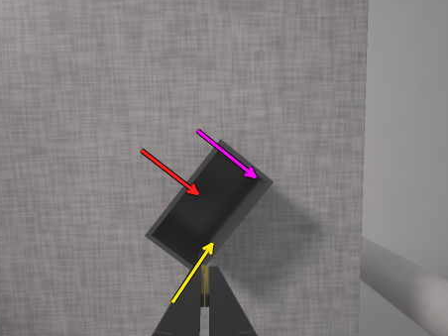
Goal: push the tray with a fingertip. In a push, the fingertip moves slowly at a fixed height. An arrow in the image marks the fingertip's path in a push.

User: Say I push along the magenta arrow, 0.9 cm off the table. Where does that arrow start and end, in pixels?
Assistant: From (198, 131) to (254, 176)

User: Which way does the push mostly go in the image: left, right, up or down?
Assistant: right

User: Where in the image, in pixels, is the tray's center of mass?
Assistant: (208, 202)

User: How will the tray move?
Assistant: It slides, and turns clockwise by about 45° (seen from above).
